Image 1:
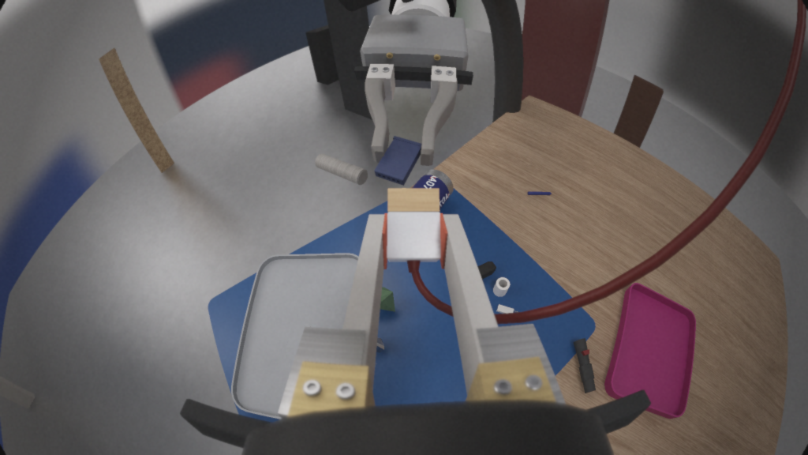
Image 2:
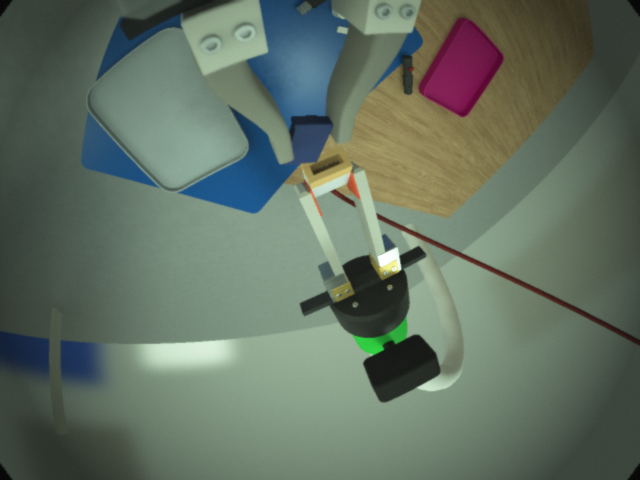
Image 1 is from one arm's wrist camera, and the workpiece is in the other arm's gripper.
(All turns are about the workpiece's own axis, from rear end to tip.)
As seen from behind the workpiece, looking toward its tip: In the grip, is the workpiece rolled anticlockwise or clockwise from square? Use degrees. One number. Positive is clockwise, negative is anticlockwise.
3.5

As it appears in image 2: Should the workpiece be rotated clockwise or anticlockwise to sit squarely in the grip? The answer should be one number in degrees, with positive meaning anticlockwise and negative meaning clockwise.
3.5

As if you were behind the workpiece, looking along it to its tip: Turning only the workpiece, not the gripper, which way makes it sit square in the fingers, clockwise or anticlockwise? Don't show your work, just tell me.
Anticlockwise
